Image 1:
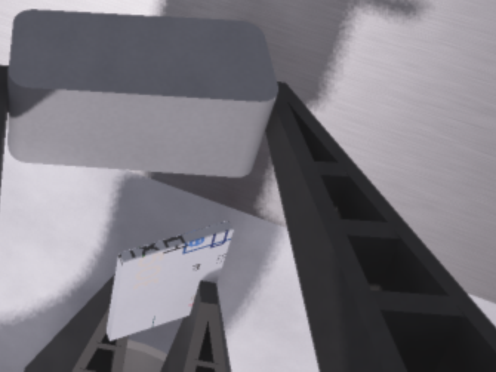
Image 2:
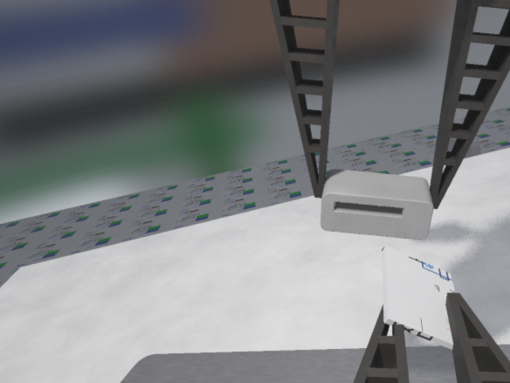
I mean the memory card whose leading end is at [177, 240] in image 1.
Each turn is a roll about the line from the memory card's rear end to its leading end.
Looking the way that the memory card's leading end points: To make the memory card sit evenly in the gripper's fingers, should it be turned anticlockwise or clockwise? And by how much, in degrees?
27° anticlockwise

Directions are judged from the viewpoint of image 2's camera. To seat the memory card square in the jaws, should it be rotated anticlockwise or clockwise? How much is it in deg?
27° anticlockwise

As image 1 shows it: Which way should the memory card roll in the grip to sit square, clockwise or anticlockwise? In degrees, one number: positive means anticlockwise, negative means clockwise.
-27

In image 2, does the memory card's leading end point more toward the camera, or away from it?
Away

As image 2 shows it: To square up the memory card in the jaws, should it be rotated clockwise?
No

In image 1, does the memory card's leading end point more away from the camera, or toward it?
Toward
